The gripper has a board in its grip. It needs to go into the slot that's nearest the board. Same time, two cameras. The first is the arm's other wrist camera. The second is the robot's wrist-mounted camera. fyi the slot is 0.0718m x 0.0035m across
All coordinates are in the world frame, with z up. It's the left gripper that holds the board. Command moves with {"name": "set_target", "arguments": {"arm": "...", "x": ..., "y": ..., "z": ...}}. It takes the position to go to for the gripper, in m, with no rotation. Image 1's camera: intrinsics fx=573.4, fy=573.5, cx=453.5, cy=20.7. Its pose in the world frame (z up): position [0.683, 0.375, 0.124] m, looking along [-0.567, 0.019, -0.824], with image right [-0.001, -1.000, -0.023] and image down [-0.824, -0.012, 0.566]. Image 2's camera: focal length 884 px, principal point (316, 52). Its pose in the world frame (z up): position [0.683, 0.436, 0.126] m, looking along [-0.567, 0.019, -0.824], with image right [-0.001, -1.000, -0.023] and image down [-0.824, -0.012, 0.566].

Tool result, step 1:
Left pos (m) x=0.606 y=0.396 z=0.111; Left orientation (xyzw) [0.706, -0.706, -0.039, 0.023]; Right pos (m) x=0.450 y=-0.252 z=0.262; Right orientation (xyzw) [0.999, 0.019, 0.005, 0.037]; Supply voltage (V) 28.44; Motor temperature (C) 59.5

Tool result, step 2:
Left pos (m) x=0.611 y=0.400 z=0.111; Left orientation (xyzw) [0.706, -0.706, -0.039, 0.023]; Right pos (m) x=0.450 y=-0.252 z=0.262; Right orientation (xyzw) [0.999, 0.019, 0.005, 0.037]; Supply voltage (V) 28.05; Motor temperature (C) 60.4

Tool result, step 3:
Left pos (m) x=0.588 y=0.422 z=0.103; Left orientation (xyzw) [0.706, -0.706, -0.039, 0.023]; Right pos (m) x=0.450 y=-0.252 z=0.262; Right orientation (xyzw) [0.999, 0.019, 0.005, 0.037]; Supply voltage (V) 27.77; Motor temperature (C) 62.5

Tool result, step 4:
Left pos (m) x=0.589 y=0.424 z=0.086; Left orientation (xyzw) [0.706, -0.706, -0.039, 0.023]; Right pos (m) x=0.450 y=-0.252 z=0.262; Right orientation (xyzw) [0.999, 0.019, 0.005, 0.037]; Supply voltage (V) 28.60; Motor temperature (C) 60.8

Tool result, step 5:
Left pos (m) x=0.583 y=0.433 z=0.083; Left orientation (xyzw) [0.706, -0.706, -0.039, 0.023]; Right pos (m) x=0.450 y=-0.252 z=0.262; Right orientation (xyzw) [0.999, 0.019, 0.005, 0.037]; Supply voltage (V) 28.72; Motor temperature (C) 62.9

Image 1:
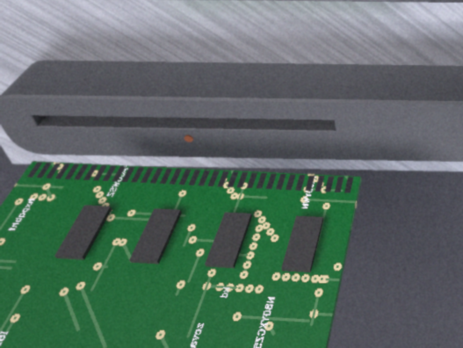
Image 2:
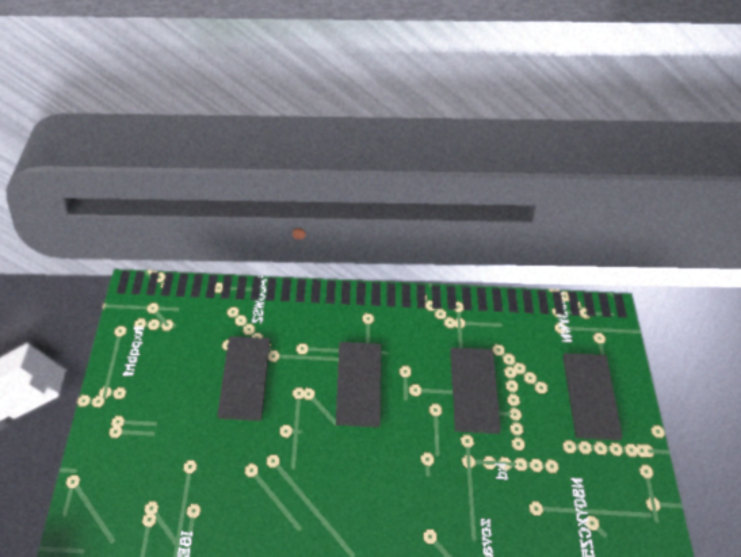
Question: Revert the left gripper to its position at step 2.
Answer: {"name": "set_target", "arguments": {"arm": "left", "x": 0.611, "y": 0.400, "z": 0.111}}
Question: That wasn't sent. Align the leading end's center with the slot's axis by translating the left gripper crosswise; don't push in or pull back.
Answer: {"name": "set_target", "arguments": {"arm": "left", "x": 0.580, "y": 0.443, "z": 0.083}}
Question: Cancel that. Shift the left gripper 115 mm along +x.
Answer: {"name": "set_target", "arguments": {"arm": "left", "x": 0.698, "y": 0.433, "z": 0.083}}
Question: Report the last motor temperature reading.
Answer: 62.9 C
